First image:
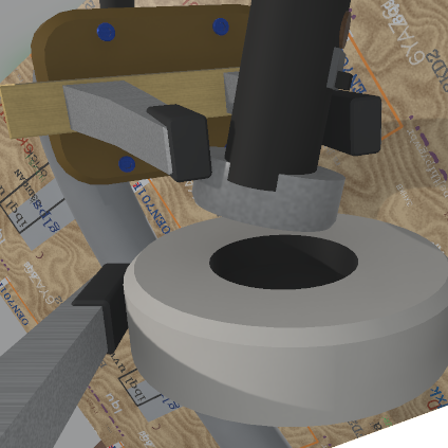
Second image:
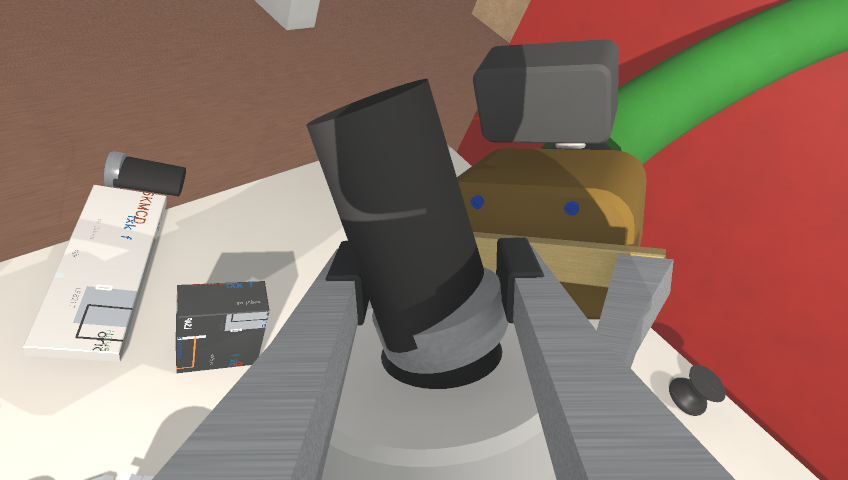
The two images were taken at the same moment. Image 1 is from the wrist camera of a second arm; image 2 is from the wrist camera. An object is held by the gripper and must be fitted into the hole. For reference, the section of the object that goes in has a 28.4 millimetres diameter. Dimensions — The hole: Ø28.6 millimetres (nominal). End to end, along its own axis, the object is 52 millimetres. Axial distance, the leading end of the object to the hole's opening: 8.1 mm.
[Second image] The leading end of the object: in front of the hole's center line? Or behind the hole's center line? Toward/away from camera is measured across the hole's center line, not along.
In front
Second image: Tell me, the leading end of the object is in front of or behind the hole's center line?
In front
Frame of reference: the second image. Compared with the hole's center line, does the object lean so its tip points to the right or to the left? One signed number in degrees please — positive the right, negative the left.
12.5
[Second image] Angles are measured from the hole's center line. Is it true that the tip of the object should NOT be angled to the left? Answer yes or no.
no
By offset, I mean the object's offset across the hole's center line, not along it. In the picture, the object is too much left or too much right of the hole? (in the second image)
Too much right
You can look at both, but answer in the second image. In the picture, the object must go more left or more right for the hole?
More left
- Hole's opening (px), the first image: [283, 258]
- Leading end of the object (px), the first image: [263, 211]
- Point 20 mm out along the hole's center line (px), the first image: [283, 155]
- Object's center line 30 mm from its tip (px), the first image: [293, 51]
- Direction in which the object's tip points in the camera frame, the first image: [-0.19, 0.94, 0.26]
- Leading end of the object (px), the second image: [447, 334]
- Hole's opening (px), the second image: [441, 351]
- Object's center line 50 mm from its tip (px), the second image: [375, 113]
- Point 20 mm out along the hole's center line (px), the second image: [436, 274]
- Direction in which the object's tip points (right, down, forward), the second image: [0.29, 0.89, 0.35]
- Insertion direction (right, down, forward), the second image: [0.07, 0.93, 0.36]
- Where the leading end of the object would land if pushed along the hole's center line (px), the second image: [449, 365]
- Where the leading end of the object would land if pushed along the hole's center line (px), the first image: [264, 250]
